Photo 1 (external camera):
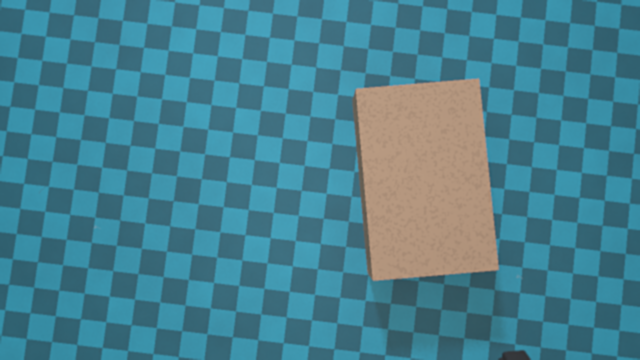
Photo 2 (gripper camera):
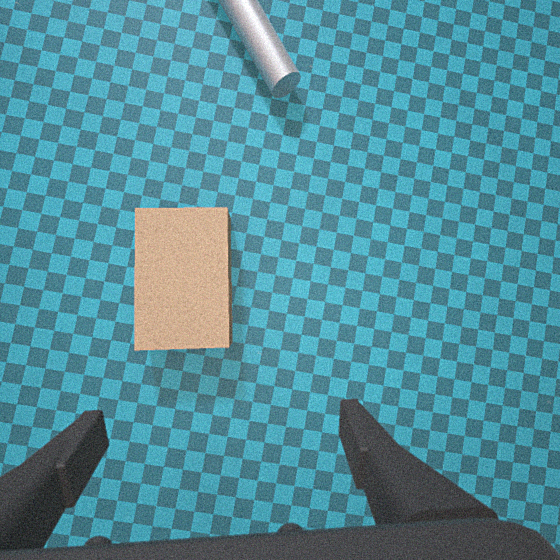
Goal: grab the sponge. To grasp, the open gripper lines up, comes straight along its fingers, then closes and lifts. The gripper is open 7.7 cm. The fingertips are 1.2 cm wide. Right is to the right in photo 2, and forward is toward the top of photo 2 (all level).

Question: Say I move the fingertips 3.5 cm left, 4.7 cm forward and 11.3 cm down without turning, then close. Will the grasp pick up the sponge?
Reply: Yes.
